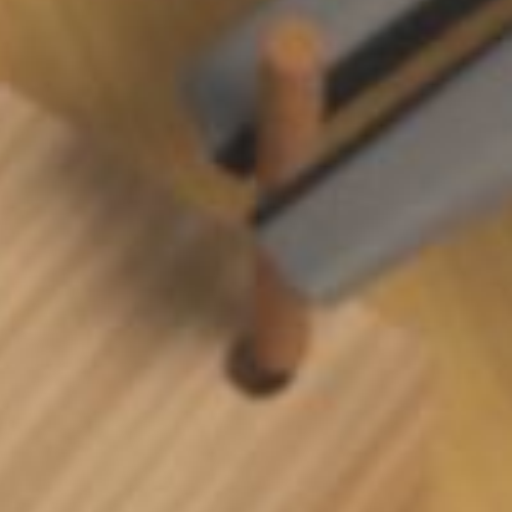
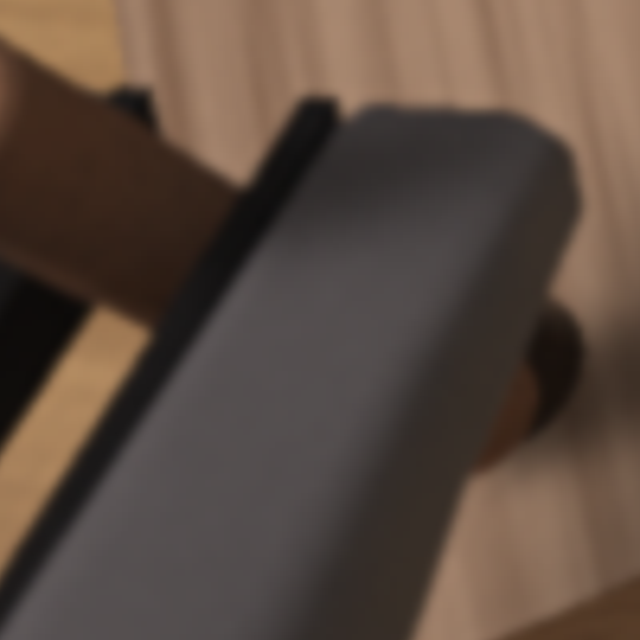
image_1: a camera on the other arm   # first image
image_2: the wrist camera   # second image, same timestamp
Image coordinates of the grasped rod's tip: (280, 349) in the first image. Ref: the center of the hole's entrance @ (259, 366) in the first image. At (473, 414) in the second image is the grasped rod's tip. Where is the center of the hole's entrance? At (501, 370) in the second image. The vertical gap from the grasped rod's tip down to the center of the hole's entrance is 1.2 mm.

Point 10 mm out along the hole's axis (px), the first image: (257, 300)
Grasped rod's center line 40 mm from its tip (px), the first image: (292, 47)
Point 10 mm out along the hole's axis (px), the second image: (403, 298)
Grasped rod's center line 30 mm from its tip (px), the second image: (104, 206)
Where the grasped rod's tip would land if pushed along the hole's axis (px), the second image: (485, 422)
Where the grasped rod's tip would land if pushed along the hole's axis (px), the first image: (280, 357)

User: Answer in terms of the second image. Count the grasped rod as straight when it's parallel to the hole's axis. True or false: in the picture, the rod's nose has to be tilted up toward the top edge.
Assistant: False

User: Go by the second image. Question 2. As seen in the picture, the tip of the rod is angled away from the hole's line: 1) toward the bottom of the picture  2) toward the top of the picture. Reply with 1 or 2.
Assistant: 2

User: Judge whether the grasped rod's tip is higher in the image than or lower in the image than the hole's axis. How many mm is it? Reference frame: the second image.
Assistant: Lower, 1.7 mm

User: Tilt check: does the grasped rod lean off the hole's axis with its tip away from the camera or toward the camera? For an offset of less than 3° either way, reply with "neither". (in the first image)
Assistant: neither
